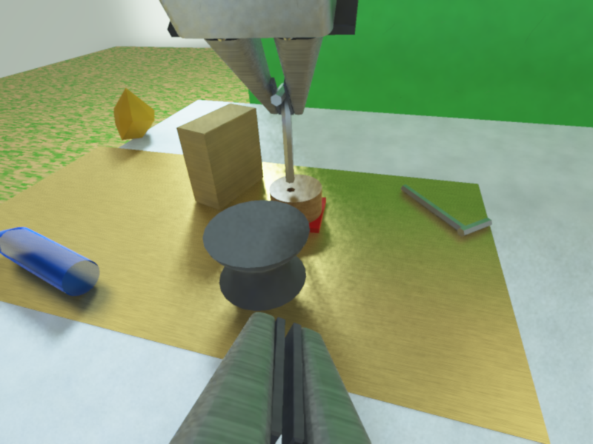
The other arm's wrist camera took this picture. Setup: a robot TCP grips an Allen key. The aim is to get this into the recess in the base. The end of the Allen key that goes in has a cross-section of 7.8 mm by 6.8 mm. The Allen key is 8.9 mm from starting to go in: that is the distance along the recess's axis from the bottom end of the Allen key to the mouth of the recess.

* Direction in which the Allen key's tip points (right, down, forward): [0.04, 0.80, 0.59]

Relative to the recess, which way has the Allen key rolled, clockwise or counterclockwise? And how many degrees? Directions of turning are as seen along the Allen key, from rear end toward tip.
Unclear from this view: somewhere between 27° clockwise and 21° counterclockwise. A closer look or another angle would help.
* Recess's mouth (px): [290, 189]

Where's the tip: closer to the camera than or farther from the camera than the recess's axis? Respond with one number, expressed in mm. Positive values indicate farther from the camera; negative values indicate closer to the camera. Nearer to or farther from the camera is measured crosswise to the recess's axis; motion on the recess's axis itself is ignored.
-0.7

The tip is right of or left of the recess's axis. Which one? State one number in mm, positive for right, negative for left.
-0.1
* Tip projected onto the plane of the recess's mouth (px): [290, 190]

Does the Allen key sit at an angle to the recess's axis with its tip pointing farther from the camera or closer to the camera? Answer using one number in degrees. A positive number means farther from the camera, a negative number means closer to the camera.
0
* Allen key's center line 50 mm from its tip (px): [287, 123]
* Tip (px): [290, 181]
